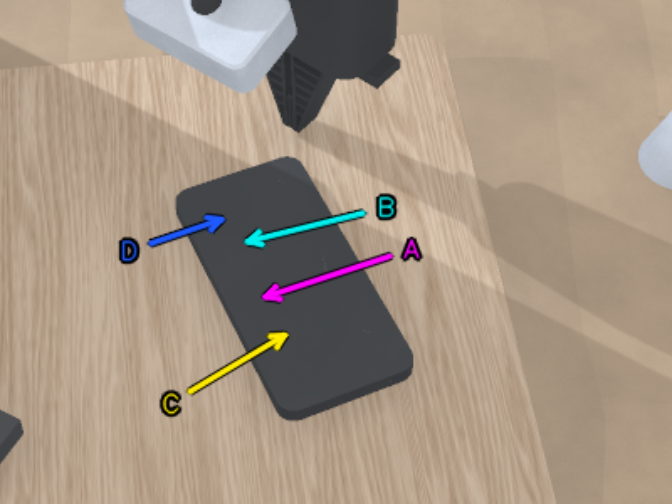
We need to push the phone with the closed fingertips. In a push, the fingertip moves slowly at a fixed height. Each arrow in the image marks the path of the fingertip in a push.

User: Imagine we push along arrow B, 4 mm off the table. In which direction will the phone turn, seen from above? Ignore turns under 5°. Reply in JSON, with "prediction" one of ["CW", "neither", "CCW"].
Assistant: {"prediction": "CCW"}
